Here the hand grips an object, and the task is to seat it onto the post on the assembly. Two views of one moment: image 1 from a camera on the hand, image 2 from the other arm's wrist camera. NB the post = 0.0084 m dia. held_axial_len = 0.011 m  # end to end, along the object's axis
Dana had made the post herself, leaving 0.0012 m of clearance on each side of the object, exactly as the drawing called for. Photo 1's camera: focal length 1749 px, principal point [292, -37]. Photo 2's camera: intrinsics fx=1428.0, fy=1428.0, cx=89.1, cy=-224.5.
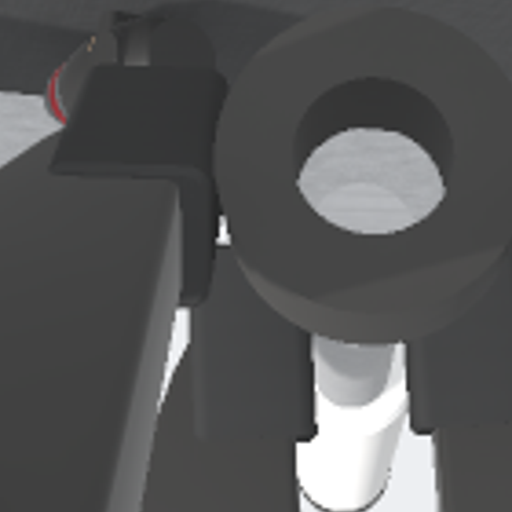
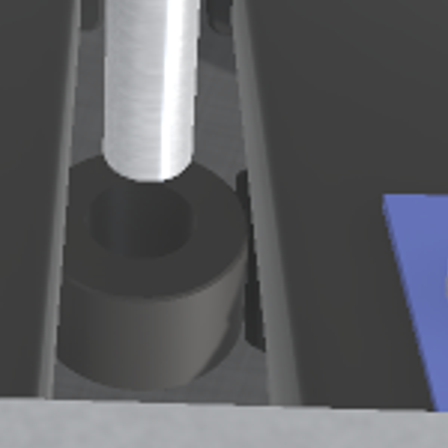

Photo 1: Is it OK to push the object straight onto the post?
Yes. It's lined up and straight, so push it straight on.
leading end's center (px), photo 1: [370, 199]
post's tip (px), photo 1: [362, 236]
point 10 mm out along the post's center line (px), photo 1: [364, 202]
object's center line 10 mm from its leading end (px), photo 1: [372, 160]
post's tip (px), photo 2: [147, 151]
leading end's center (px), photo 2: [140, 219]
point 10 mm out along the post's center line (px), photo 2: [144, 231]
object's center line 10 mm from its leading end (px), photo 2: [138, 295]
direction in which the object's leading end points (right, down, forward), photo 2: [0.00, -0.91, -0.42]
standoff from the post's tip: 8.9 mm
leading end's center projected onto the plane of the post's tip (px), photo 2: [142, 147]
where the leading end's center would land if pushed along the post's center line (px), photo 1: [367, 229]
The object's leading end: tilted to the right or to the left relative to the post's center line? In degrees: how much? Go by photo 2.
0.4 deg left
